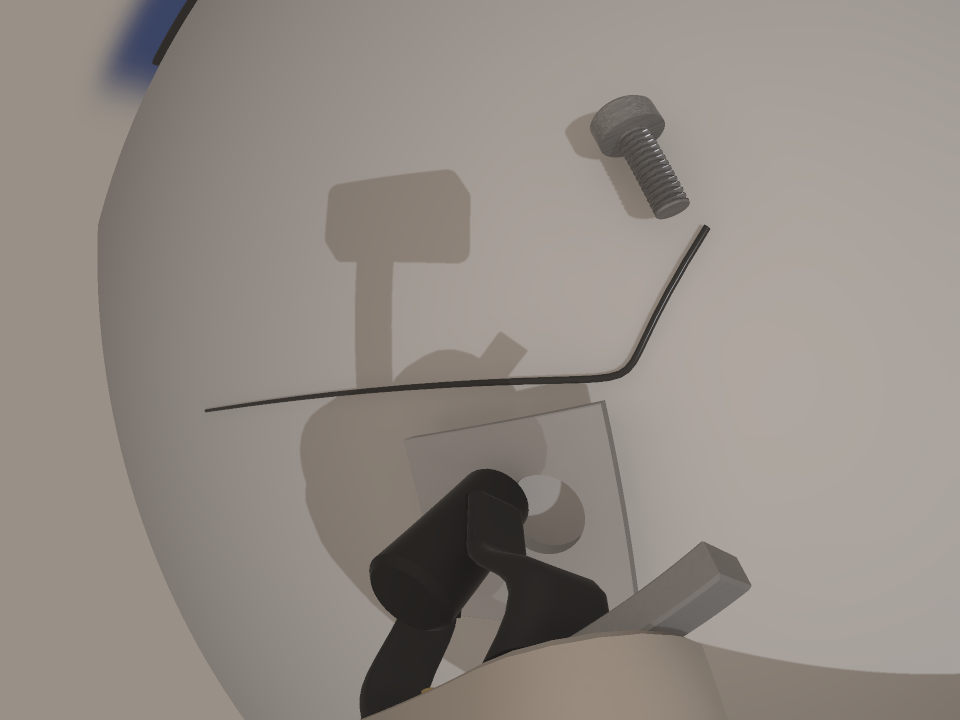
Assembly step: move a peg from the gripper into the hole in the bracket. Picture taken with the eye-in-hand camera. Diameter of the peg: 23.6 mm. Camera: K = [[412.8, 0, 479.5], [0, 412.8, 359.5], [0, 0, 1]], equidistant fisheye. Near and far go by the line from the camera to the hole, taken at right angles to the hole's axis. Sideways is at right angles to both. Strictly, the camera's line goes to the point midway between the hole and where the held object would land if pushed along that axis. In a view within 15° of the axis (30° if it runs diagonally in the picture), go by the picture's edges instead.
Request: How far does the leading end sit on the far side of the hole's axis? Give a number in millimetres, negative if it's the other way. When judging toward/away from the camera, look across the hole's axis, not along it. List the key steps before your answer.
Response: Leading end at (496, 499), hole at (542, 515)
Gap along the axis ≈ 2.8 mm
Pushed straight in, it lands at (500, 496)
Its miss has a component of 18.4 px to the far side
Scale that way ≈ 2.68 px/mm
Offset = 18.4 / 2.68 = 6.9 mm
Answer: 6.9
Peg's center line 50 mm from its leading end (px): (404, 599)
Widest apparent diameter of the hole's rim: 85 px
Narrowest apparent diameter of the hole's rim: 75 px
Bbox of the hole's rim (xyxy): [503, 474, 585, 553]
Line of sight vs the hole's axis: 31°
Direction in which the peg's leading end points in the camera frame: [0.45, -0.21, 0.87]
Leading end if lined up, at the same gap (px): (539, 519)
